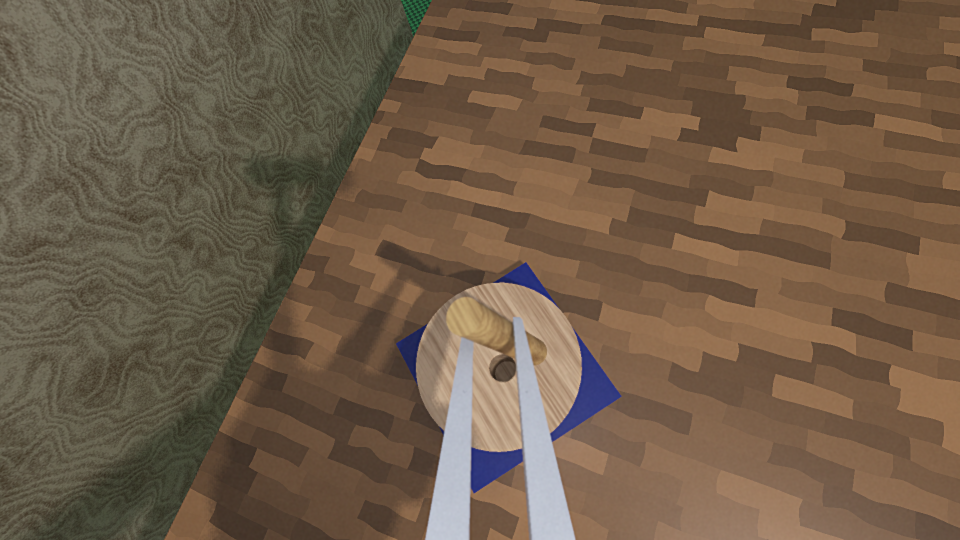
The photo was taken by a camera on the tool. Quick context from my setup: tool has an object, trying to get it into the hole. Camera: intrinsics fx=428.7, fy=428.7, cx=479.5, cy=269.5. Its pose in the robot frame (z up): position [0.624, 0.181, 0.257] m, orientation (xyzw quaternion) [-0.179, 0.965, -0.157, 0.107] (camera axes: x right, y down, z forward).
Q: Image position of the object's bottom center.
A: (534,351)
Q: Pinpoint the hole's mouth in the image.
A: (502,367)
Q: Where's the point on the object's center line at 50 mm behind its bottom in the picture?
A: (494,331)
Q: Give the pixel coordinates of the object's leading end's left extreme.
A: (521,352)
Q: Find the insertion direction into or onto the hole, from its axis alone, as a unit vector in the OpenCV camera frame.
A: [0.15, 0.34, 0.93]
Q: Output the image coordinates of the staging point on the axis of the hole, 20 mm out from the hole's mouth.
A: (498,362)
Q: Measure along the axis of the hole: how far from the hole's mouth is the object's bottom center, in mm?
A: Unclear from nearly end-on: roughly 6 to 30 mm. A look from the side would settle it.
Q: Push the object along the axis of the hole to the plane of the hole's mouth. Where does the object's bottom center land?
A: (535,357)
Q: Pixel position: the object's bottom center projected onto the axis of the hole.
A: (499,363)
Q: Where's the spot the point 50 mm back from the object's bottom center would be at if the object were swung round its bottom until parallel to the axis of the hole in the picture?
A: (529,329)
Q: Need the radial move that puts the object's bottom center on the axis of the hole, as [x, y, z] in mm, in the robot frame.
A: [13.5, 11.0, 0.0]
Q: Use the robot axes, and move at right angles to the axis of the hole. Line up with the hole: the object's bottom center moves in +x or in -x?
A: +x
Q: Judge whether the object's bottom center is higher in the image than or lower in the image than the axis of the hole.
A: Higher
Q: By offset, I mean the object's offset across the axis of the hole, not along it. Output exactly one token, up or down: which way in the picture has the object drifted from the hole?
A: up
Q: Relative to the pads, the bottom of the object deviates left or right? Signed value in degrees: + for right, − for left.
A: +23
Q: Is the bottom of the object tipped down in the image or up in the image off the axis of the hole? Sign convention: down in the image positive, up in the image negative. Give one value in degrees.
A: 0
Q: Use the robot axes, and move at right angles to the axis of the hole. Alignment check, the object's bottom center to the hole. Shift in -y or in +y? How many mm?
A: +y, 11 mm
